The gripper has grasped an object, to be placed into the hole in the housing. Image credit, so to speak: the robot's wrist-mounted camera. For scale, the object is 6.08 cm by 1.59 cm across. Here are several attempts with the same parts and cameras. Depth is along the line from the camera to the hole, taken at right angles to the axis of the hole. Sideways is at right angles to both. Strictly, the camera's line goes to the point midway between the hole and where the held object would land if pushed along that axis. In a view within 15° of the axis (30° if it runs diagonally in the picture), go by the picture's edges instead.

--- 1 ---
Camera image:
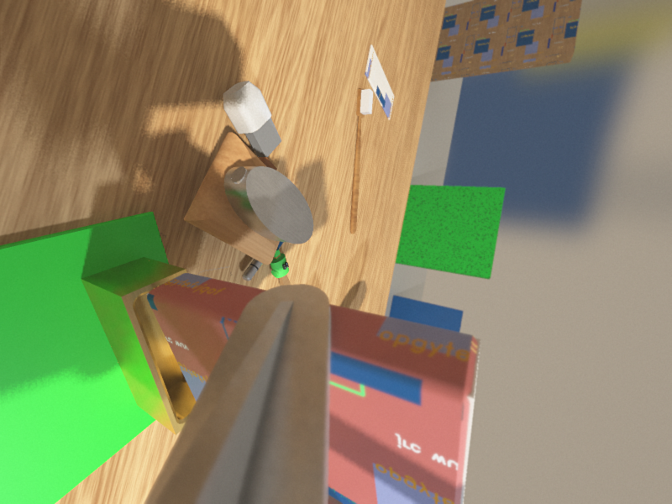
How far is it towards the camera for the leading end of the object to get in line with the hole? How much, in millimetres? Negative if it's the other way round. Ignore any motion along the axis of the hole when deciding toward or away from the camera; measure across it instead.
-5.5
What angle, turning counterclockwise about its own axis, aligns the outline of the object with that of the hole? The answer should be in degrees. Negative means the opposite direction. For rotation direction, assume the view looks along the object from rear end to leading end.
-3.7
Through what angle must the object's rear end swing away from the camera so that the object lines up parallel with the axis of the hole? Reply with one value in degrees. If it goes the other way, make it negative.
2.8
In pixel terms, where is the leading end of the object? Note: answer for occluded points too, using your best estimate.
(195, 349)
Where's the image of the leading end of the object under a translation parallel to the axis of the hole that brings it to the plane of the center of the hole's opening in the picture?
(178, 340)

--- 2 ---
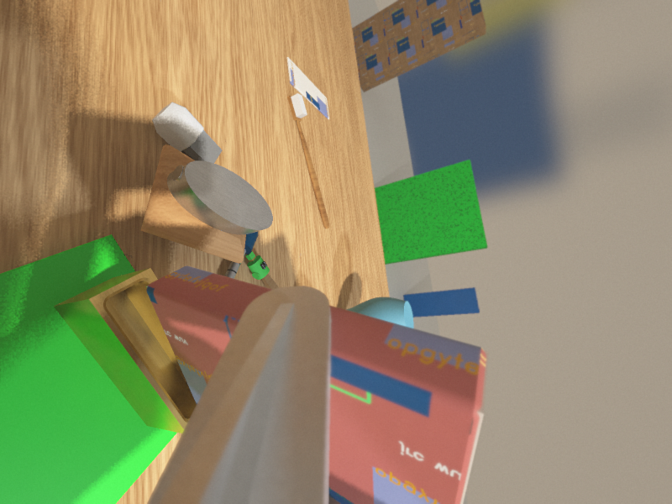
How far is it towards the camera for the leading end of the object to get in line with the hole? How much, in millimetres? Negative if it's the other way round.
-2.8
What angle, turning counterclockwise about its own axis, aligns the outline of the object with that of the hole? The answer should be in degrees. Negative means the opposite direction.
0.8
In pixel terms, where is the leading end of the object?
(193, 342)
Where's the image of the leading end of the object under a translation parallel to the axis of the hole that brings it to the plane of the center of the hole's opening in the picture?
(163, 343)

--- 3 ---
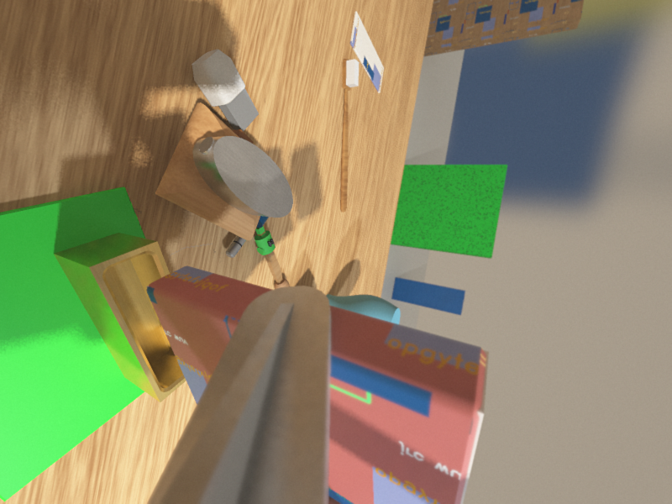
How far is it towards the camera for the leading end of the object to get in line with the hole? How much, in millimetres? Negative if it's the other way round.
0.0
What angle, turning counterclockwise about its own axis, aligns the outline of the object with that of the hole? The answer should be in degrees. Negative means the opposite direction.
0.0
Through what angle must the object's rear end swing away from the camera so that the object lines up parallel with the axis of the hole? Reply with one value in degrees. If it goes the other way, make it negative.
0.0
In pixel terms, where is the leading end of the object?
(193, 342)
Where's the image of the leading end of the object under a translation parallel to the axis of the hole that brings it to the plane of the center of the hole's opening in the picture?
(158, 325)

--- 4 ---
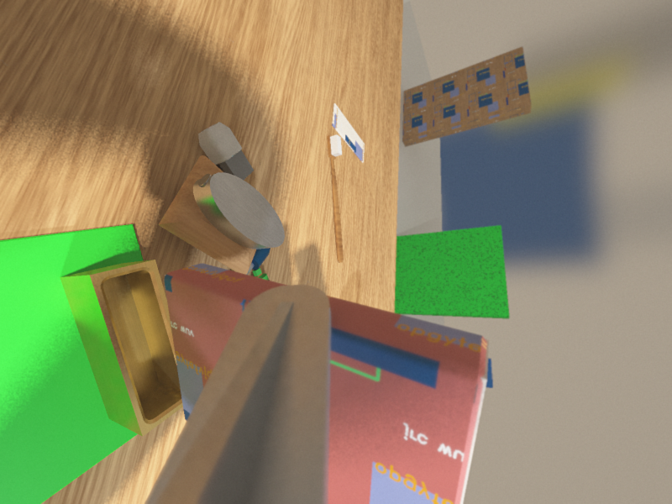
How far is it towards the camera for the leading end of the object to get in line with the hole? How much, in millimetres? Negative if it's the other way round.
1.6
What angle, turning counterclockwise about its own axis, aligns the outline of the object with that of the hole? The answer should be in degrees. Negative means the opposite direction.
0.3
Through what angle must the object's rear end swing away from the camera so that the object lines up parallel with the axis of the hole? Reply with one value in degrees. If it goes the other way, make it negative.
-7.3
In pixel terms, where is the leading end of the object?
(193, 342)
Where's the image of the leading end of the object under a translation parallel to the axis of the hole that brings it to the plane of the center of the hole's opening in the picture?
(156, 336)

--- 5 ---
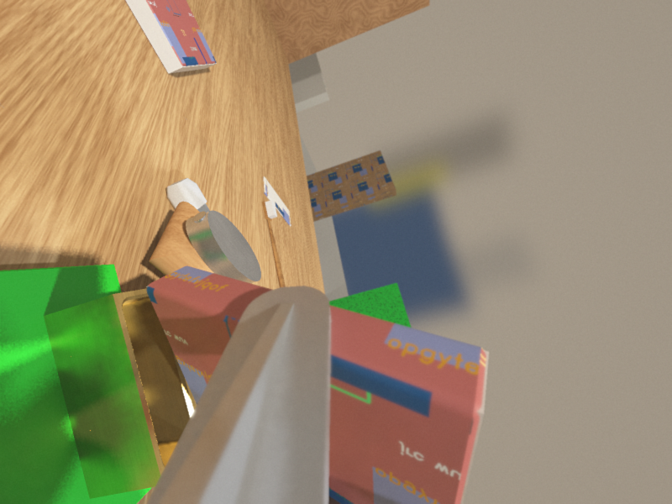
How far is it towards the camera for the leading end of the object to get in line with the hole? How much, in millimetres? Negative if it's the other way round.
-1.8
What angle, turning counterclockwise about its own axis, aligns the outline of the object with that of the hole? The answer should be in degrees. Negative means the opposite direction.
-22.5
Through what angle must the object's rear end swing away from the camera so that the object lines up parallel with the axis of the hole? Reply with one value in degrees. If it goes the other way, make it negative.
16.4
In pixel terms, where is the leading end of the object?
(193, 342)
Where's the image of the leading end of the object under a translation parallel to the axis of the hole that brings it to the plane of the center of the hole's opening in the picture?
(157, 352)
